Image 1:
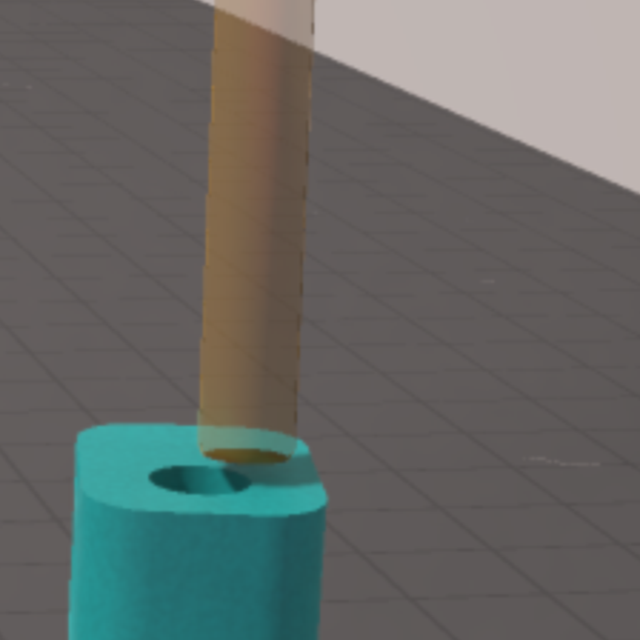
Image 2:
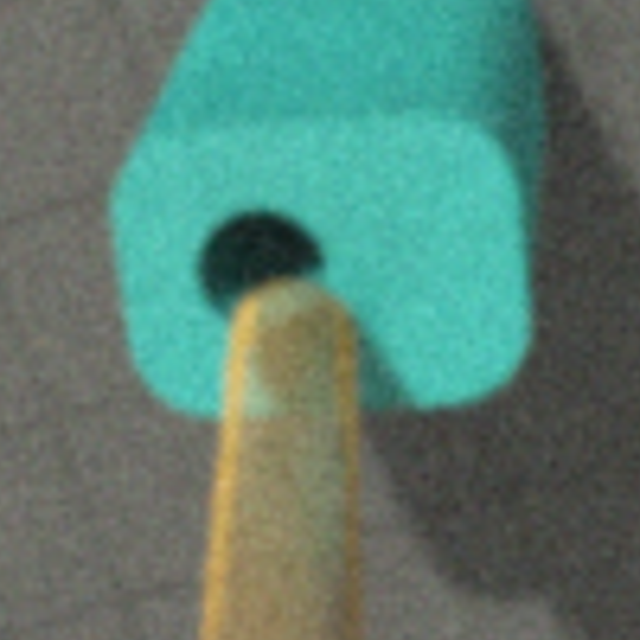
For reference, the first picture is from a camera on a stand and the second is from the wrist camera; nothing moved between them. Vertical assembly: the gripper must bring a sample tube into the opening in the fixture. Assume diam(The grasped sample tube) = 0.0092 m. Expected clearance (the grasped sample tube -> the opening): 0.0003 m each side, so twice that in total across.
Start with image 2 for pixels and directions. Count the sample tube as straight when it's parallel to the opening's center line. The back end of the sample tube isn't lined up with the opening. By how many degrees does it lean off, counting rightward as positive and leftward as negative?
+5°
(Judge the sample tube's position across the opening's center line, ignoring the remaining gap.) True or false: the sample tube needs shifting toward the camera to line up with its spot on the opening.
True
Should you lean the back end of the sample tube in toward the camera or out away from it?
away
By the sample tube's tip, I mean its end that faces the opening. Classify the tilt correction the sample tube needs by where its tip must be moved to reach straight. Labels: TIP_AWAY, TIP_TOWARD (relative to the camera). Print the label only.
TIP_TOWARD
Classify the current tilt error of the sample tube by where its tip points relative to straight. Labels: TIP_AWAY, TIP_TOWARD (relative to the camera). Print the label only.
TIP_AWAY
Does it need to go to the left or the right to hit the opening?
left
